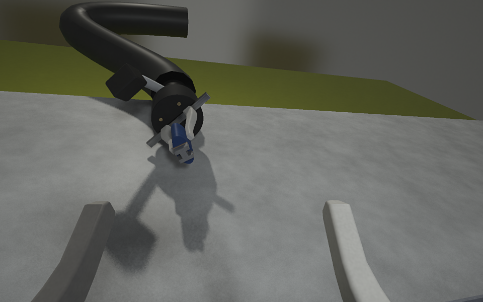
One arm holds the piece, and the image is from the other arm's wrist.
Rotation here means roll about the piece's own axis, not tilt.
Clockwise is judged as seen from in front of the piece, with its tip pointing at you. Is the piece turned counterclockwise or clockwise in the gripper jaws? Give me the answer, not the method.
clockwise
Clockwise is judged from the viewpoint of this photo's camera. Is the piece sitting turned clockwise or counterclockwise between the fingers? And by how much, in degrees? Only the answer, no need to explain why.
16 deg clockwise
